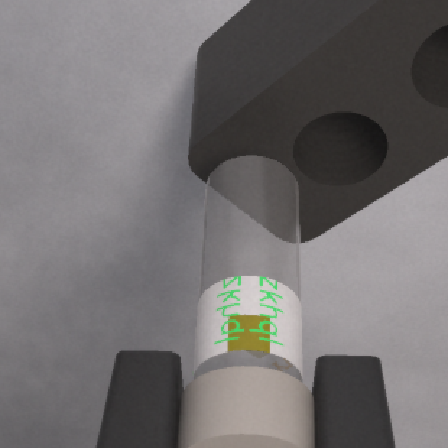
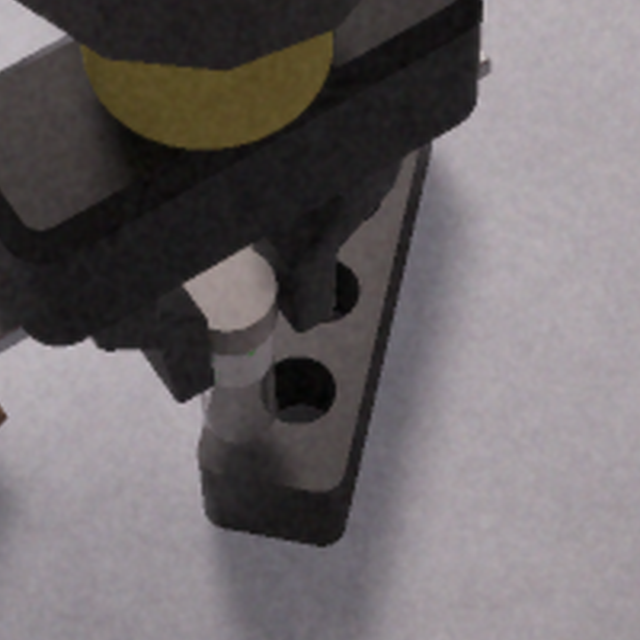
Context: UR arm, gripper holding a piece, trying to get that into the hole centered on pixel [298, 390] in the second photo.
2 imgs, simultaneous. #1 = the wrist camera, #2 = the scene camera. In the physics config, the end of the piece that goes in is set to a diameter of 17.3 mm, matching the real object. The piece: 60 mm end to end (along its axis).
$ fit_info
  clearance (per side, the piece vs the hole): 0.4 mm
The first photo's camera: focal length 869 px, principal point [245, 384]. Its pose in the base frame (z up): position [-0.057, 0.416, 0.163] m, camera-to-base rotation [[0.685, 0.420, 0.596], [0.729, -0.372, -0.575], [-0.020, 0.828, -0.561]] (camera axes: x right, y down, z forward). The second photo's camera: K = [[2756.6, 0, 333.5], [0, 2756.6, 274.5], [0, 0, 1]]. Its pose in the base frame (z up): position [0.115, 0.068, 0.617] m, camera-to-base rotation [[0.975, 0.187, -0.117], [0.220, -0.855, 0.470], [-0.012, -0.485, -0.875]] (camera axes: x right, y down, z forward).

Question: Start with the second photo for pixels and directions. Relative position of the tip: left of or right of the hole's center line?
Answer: Left
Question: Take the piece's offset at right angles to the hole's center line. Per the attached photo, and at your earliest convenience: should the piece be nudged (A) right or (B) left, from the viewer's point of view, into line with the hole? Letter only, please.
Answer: A
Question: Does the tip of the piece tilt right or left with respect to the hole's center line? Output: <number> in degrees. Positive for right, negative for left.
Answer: 0.0
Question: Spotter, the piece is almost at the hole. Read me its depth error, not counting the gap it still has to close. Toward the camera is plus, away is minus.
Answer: +9.1 mm
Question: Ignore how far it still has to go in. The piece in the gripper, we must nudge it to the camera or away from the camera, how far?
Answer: Away from the camera, 9.1 mm.
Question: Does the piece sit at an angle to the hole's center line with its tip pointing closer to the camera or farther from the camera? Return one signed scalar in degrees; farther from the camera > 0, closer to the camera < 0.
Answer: 0.0
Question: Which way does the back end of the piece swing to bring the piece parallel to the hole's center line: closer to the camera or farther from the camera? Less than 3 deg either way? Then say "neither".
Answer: neither
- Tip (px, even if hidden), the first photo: [252, 187]
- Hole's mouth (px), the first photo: [340, 150]
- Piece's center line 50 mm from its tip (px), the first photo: [247, 414]
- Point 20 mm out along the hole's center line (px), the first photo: [344, 226]
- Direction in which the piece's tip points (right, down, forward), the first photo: [0.02, -0.83, 0.56]
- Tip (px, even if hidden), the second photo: [239, 411]
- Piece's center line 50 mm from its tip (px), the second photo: [229, 309]
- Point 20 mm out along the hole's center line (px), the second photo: [296, 351]
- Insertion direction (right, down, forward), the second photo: [0.01, 0.48, 0.87]
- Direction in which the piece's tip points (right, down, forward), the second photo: [0.01, 0.48, 0.87]
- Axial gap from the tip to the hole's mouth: 9.6 mm
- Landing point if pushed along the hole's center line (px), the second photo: [241, 429]
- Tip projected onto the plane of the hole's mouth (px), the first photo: [253, 153]
